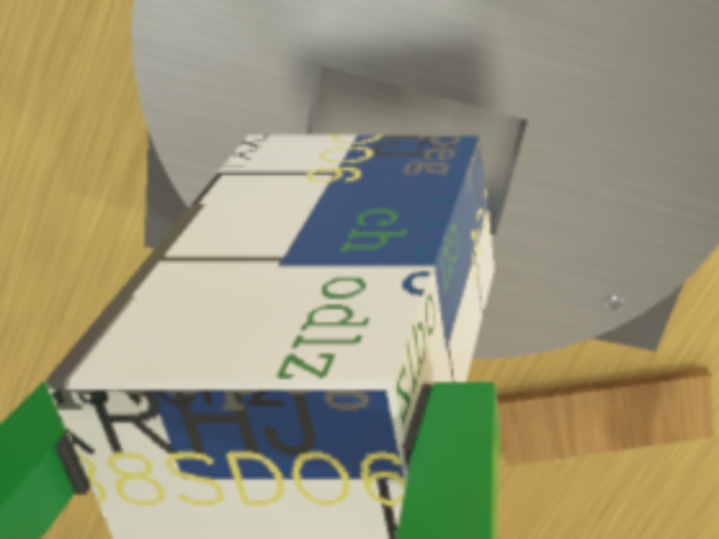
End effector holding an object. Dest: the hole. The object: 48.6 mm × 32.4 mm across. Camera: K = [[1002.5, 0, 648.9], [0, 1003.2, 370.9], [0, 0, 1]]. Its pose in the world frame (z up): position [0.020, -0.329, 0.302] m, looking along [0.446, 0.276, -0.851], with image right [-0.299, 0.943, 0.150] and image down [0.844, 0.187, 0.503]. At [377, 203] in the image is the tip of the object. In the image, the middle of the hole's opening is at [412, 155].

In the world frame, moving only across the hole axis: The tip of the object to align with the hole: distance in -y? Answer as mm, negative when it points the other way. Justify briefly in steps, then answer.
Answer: Move right ≈ 5.5 mm, along [0.00, 1.00, 0.00]
Move away from the camera ≈ 0.6 mm, along [0.99, 0.00, -0.15]
y: 5.5 × 1.0 + 0.6 × 0.0 = 5.5 mm
Final answer: -5.5
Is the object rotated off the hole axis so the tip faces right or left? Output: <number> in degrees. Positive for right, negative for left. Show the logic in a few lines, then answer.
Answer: Tip at [377, 203]
50 mm back along its center line: [316, 327]
If it were straight, that would be at [348, 338]
The difference has a component of 33.5 px left
At about 5.79 px/mm, that's 33.5 / 5.79 = 5.8 mm
Its back end leans asin(5.8 / 50) = 7° that way, so its tip points right
Final answer: 7
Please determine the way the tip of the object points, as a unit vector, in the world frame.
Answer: [-0.13, 0.12, -0.99]
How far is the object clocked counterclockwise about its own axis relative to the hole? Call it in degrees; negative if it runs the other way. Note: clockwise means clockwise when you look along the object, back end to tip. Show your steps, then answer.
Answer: Across its tip, its midline runs from [271, 203] to [483, 203]
Matched to the hole, that would run from [269, 172] to [481, 233]
So it's rolled about 18° counterclockwise
Final answer: 18
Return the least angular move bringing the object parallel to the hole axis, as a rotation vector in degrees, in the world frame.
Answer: [-7, 1, 1]
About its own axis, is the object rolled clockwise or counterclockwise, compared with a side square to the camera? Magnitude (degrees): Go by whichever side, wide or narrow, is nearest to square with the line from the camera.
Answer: Counterclockwise, 31°
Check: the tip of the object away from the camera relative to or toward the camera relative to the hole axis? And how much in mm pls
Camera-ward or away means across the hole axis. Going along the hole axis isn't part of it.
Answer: Toward, 0.6 mm
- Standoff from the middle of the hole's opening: 27.2 mm
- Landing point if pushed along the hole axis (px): [389, 147]
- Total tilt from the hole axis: 7°
